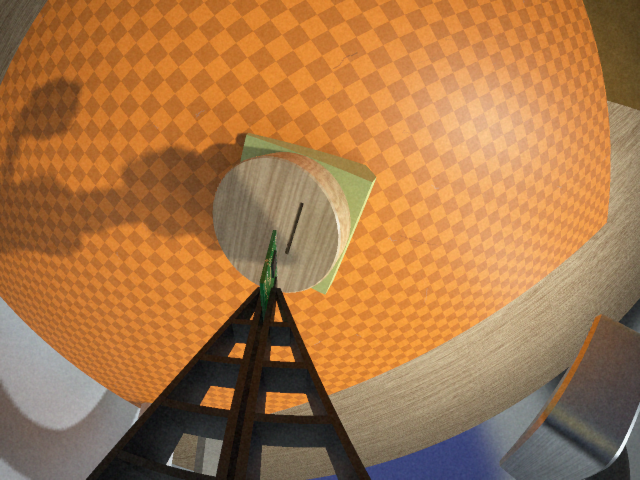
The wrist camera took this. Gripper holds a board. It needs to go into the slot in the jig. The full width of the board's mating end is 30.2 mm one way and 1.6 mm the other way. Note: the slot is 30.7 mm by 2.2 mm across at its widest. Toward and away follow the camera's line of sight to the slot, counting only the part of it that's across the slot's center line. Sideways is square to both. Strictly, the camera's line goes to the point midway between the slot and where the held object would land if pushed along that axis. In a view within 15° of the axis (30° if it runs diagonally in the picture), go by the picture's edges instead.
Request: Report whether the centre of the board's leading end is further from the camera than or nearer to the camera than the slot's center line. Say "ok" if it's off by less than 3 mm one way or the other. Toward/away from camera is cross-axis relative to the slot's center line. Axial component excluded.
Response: Further
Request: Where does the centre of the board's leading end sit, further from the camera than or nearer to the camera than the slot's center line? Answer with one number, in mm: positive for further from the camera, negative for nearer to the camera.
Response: +9.2
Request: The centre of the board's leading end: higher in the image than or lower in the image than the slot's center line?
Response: Lower
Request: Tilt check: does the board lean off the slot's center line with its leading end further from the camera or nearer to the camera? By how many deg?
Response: Further, 11°
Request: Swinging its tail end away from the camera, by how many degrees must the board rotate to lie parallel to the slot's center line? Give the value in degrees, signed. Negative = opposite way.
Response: +11
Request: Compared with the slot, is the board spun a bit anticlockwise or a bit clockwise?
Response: anticlockwise
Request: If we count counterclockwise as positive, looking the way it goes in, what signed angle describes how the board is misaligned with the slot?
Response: 14°
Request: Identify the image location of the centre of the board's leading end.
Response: (275, 257)
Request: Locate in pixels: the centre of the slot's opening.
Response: (293, 229)
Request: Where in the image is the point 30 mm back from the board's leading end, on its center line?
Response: (267, 298)
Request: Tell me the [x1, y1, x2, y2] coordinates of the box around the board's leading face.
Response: [273, 229, 277, 282]
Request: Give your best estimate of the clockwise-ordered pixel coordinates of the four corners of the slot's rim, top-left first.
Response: (299, 201), (303, 203), (288, 254), (284, 253)
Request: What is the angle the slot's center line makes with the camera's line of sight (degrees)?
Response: 32°
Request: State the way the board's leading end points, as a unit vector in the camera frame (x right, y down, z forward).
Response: [-0.03, -0.48, 0.88]
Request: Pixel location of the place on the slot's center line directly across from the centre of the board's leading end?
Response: (280, 240)
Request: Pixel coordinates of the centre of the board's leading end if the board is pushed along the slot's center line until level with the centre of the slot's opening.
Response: (288, 245)
